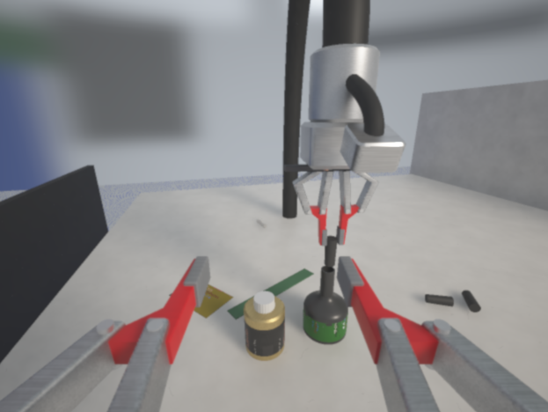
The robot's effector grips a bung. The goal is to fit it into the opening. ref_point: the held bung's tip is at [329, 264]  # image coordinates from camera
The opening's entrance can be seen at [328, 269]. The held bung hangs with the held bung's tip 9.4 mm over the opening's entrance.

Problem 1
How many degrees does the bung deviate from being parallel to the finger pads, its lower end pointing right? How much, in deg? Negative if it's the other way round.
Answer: 0
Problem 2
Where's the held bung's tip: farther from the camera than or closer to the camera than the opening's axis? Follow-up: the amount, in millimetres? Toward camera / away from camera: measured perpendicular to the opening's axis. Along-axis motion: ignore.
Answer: Unclear from this view: somewhere between 12.0 mm closer and 2.0 mm closer. I'd look again from closer, or from another side.
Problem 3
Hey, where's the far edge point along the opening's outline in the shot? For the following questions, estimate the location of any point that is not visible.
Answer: [328, 265]
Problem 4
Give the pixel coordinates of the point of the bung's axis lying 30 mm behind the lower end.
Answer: [331, 241]
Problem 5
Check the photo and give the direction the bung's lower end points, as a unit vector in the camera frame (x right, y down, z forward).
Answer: [0.01, 0.95, 0.31]
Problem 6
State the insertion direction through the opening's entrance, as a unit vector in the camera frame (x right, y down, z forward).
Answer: [0.01, 0.95, 0.31]
